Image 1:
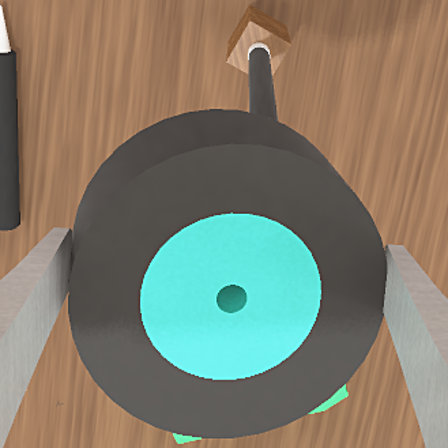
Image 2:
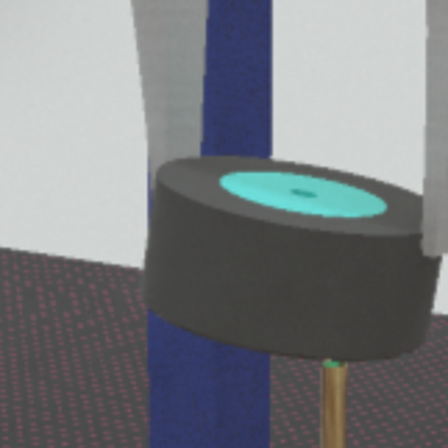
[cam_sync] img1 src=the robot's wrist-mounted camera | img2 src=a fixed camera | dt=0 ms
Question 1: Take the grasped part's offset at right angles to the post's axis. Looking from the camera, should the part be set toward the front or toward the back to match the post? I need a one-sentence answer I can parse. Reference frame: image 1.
It should be set toward the back.
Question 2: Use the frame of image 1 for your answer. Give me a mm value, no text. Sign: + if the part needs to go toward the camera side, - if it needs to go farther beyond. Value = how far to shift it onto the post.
-1.2
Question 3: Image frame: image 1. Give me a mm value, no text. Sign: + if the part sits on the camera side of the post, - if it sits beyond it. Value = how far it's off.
1.2
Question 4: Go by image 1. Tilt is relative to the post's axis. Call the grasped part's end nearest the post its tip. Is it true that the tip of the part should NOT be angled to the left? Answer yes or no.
yes
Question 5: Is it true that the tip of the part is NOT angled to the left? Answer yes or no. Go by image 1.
no
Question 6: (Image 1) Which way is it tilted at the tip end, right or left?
left
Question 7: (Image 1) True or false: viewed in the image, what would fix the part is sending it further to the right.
True
